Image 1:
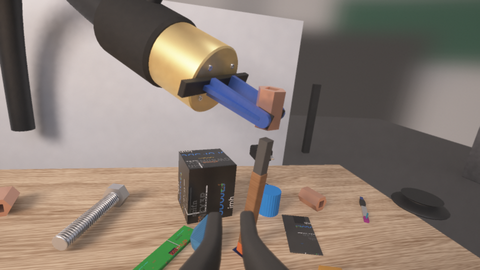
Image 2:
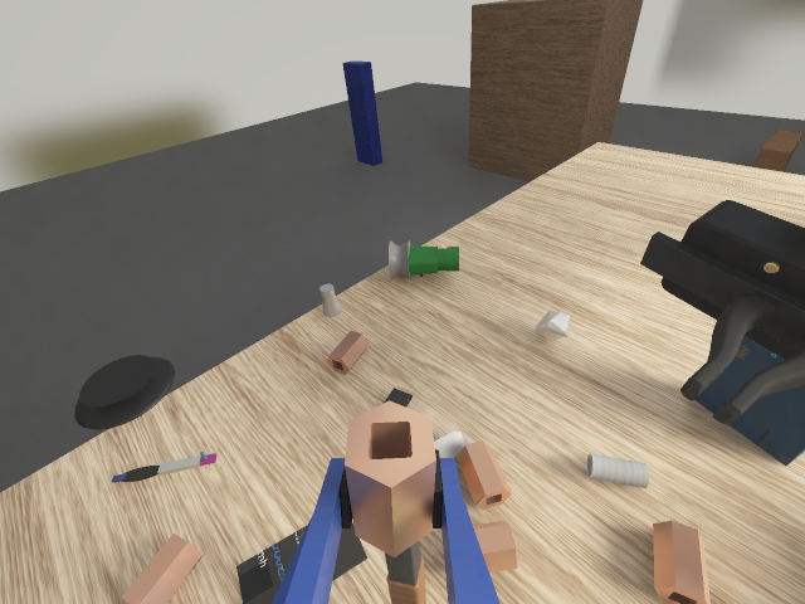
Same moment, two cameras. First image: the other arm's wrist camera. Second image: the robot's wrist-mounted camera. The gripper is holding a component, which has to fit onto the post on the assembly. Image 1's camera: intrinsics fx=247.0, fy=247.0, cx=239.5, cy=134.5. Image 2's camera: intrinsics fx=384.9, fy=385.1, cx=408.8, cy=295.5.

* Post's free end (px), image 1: (266, 139)
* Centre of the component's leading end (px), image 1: (265, 126)
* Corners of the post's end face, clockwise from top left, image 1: (259, 138), (265, 136), (274, 140), (267, 142)
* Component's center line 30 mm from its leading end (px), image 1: (271, 91)
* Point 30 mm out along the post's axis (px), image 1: (273, 105)
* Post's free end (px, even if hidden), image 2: (399, 519)
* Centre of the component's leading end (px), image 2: (393, 511)
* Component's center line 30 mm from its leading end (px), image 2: (390, 445)
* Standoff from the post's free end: 11.2 mm
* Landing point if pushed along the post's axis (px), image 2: (396, 531)
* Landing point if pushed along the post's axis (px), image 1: (263, 138)
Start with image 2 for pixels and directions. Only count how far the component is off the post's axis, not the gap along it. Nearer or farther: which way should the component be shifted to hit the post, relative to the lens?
Farther
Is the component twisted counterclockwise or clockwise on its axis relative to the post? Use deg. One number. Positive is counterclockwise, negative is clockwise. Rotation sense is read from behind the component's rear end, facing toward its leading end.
16
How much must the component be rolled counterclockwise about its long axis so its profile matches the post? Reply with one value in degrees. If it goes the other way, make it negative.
-16
